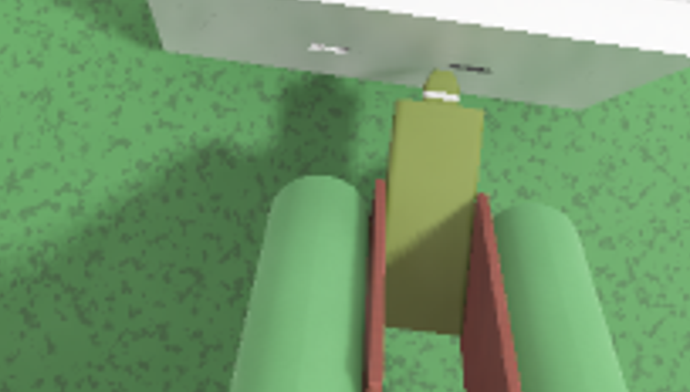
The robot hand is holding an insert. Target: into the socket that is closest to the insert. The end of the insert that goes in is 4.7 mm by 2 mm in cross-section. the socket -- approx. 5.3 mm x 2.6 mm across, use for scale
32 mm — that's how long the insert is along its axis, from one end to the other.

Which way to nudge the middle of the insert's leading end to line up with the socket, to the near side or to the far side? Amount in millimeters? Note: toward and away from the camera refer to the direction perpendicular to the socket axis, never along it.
Hard to tell from this view: somewhere between 2.0 mm to the near side and 9.0 mm to the far side. I'd look again from closer, or from another side.
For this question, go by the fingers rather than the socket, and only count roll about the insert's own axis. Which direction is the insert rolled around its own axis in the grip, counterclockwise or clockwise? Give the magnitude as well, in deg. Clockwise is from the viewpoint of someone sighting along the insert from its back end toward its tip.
Can't tell exactly from this view: somewhere between 5° clockwise and 39° counterclockwise. A closer look or another angle would help.
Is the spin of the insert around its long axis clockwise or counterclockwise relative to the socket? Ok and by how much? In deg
Unclear from this view: probably between 29° clockwise and 15° counterclockwise. A closer look or another angle would help.
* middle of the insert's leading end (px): [443, 71]
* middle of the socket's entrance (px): [470, 68]
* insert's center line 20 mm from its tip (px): [426, 228]
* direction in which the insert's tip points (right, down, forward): [0.12, -0.94, 0.31]
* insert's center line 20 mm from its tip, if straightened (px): [426, 228]
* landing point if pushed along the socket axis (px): [444, 64]
